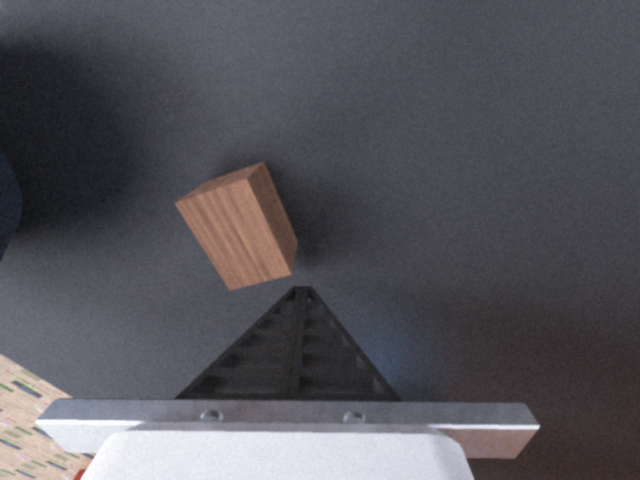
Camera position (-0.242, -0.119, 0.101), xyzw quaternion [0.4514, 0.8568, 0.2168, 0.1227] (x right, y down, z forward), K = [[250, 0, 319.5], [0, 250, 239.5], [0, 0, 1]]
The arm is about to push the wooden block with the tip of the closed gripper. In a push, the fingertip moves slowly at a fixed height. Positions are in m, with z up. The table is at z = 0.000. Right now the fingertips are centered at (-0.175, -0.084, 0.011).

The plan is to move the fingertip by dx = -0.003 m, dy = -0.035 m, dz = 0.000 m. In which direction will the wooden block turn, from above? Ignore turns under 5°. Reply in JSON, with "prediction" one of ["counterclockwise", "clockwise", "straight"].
{"prediction": "clockwise"}
